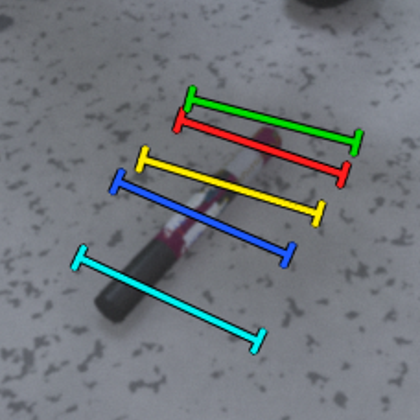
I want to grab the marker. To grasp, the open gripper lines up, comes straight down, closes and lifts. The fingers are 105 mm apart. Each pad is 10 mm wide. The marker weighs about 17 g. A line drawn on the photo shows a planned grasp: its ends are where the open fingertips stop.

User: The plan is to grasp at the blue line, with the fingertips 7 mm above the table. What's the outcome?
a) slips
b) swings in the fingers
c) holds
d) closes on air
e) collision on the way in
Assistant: c
